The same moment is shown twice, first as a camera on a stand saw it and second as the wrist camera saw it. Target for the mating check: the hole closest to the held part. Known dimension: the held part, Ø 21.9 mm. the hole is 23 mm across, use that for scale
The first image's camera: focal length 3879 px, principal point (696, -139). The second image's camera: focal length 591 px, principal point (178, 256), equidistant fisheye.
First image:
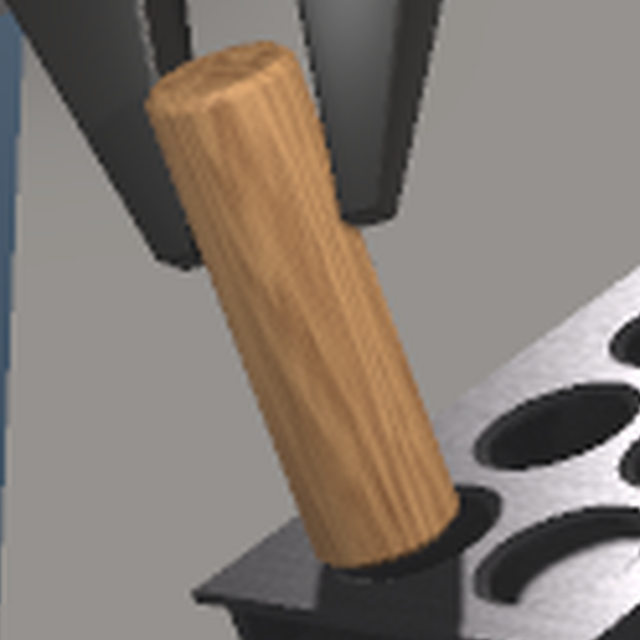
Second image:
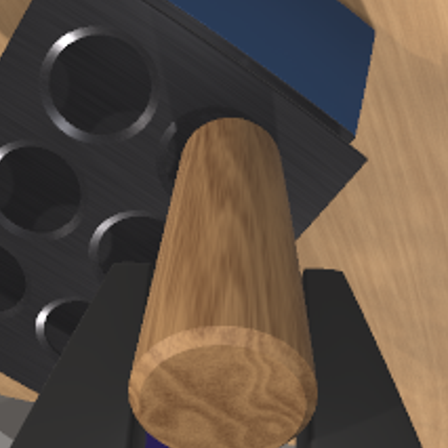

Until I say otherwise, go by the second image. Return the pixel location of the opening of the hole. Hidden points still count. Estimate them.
(215, 164)
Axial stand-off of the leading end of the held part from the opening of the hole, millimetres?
1.1 mm
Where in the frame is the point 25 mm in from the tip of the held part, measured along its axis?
(229, 213)
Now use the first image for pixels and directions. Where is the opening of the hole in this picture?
(414, 532)
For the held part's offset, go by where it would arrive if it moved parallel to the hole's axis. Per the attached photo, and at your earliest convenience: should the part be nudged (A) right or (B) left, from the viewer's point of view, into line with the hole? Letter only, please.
A
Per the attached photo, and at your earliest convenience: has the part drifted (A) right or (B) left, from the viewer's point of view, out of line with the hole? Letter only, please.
B
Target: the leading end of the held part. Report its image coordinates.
(389, 533)
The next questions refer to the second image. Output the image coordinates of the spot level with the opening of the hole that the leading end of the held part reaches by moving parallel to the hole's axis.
(231, 161)
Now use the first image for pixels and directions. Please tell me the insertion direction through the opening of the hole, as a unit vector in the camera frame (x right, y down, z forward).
[0.30, 0.92, 0.27]
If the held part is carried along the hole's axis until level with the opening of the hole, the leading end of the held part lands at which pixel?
(391, 540)
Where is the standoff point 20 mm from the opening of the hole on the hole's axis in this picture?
(369, 411)
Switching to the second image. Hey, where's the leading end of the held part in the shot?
(231, 163)
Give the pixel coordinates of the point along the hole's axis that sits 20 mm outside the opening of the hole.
(212, 202)
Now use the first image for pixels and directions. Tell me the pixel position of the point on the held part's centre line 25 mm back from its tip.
(332, 381)
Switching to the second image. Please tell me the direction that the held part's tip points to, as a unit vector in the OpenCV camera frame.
[0.09, -0.51, 0.85]
